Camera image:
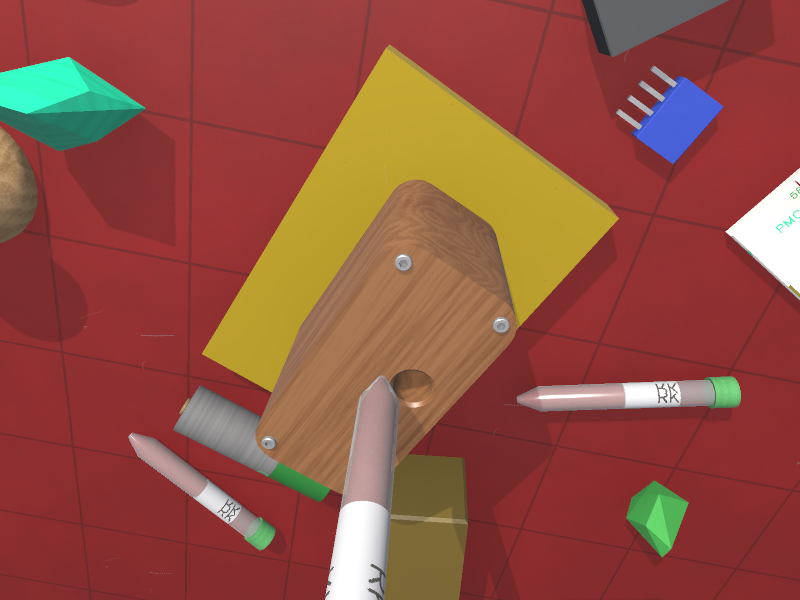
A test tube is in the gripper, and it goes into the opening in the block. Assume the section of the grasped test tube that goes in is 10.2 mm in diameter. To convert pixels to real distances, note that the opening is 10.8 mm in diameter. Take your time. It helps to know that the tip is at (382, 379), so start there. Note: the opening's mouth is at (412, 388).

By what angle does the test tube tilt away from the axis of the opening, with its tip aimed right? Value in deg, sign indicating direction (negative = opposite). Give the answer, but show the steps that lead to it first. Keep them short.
Tip at (382, 379)
50 mm back along its center line: (360, 556)
If it were straight, that would be at (357, 540)
The difference has a component of 3.8 px right
At about 5.42 px/mm, that's 3.8 / 5.42 = 0.7 mm
Its tail end leans asin(0.7 / 50) = 1° that way, so its tip points left
So: -1
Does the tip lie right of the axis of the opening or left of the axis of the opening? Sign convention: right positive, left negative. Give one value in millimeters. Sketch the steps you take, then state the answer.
Tip at (382, 379), opening at (412, 388)
Gap along the axis ≈ 3.4 mm
Pushed straight in, it lands at (383, 371)
Its miss has a component of 30.7 px left
Scale that way ≈ 3.74 px/mm
Offset = 30.7 / 3.74 = 8.2 mm
So: -8.2
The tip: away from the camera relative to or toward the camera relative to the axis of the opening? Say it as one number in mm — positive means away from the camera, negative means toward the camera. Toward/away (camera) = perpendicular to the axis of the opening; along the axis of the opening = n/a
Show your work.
Tip at (382, 379), opening at (412, 388)
Gap along the axis ≈ 3.4 mm
Pushed straight in, it lands at (383, 371)
Its miss has a component of 13.8 px toward the camera
Scale that way ≈ 3.05 px/mm
Offset = 13.8 / 3.05 = 4.5 mm
So: -4.5
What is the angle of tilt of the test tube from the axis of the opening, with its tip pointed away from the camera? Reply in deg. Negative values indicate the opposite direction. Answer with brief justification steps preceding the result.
Tip at (382, 379)
50 mm back along its center line: (360, 556)
If it were straight, that would be at (357, 540)
The difference has a component of 16.2 px away from the camera
At about 3.66 px/mm, that's 16.2 / 3.66 = 4.4 mm
Its tail end leans asin(4.4 / 50) = 5° that way, so its tip points toward the camera
So: -5
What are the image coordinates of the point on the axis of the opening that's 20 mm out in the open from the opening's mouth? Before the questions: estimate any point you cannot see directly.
(408, 439)
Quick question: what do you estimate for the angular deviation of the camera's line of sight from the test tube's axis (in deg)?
41 degrees
